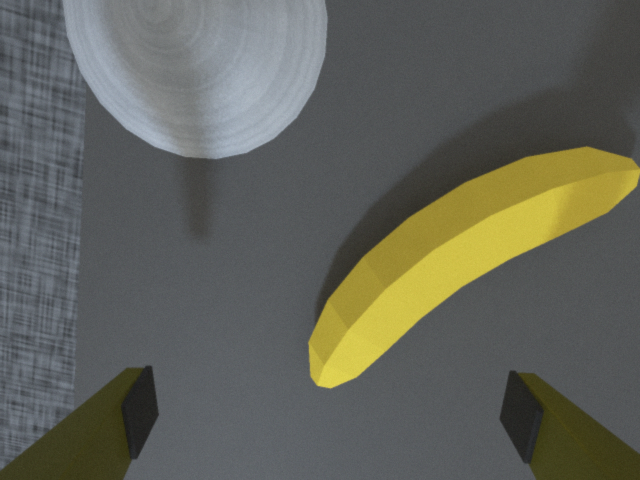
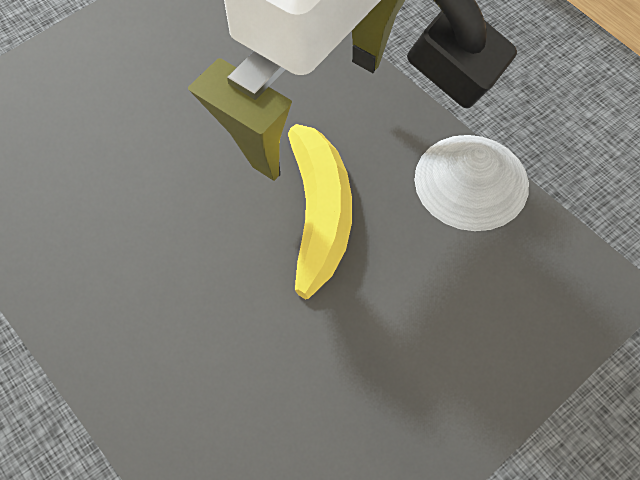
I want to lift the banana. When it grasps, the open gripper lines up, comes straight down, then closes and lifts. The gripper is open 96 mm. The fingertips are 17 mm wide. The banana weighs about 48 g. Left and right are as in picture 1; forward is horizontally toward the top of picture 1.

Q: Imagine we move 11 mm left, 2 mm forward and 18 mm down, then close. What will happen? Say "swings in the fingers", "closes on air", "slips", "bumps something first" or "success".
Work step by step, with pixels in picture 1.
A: Open fingertips: (141, 347) and (446, 351)
Their height above the table: 20 mm
Way in: clear.
The fingers overlap it by 4 mm from their tips.
They meet a corner or a slope.
That's too steep for friction to hold.
Answer: slips

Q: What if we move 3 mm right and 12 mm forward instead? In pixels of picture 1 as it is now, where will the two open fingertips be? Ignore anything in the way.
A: (162, 354) and (521, 359)

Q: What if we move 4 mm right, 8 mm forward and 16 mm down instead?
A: (185, 331) and (498, 335)

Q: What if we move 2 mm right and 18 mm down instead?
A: (184, 352) and (487, 356)

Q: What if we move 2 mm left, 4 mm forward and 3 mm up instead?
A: (142, 384) and (504, 389)

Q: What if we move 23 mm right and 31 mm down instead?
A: (255, 328) and (530, 332)
